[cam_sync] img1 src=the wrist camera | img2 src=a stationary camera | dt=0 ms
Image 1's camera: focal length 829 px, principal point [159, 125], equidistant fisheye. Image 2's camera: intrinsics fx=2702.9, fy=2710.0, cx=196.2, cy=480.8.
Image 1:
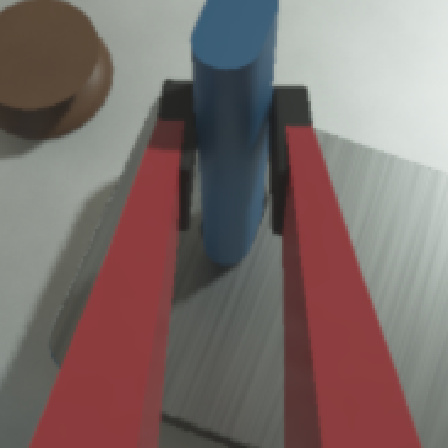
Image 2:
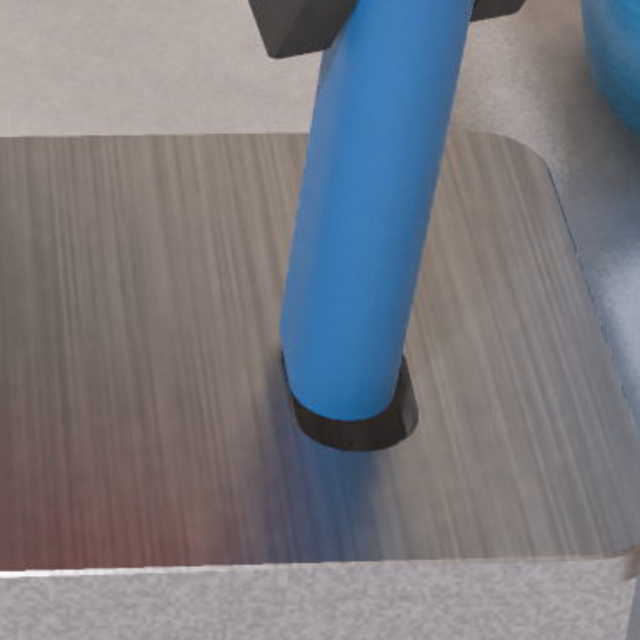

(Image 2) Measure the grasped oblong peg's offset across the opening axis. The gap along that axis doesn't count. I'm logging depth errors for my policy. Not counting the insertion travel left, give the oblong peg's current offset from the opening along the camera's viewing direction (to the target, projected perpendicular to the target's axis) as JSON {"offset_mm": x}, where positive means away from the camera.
{"offset_mm": 3.6}

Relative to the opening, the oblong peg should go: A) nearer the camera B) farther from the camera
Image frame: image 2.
A

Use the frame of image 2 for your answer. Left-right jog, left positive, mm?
-1.7 mm

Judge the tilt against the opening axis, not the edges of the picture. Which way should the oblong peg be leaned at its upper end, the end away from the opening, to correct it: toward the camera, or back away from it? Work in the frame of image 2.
Back away from it

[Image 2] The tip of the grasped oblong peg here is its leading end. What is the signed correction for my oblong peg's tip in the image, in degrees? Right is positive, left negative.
3.9°

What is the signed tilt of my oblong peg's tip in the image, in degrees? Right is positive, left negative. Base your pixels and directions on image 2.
-3.9°

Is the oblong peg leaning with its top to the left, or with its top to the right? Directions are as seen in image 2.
Top to the right

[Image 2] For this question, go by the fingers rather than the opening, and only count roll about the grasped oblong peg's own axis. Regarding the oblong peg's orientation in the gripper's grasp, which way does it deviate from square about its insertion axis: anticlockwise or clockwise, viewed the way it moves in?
Clockwise

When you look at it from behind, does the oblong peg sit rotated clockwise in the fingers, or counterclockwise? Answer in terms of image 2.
clockwise

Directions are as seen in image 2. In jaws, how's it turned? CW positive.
+16.6°
